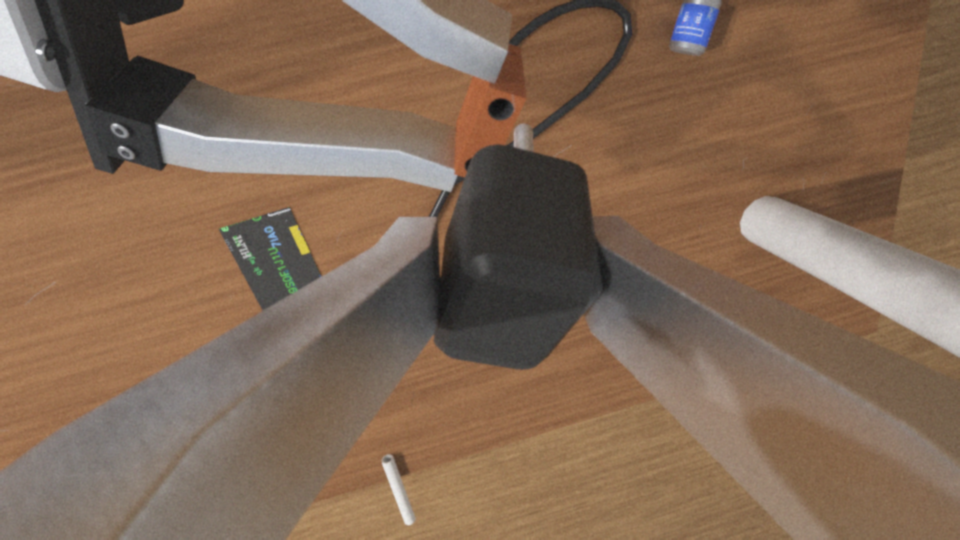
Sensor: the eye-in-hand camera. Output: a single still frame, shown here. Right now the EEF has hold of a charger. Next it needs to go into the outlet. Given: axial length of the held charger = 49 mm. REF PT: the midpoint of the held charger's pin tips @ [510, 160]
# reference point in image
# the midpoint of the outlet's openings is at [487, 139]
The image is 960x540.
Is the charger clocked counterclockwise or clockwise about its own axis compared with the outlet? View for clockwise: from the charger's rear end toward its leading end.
counterclockwise
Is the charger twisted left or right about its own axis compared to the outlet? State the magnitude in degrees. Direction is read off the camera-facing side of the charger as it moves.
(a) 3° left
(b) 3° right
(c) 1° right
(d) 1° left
a
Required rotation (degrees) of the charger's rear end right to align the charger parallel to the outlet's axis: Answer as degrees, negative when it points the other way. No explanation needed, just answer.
+3
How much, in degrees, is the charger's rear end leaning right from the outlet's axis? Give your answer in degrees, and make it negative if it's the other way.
-3
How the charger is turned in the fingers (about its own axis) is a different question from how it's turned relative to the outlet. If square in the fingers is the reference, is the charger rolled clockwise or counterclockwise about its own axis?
clockwise
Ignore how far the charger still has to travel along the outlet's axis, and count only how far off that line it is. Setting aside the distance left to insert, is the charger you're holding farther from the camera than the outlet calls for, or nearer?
Farther
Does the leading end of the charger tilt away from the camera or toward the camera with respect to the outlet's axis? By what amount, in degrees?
away, 1°
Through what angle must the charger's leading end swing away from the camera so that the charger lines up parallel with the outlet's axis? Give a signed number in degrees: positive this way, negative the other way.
-1
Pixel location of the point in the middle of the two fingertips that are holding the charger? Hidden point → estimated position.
[508, 256]
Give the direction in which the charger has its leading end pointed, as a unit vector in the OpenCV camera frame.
[0.04, -0.79, 0.61]
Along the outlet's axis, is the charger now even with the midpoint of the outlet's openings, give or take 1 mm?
no
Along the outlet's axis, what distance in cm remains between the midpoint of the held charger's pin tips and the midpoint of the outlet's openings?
0.63 cm
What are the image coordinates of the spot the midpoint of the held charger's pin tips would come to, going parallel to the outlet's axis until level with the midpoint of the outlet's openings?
[509, 143]
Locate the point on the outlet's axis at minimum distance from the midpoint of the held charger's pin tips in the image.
[488, 155]
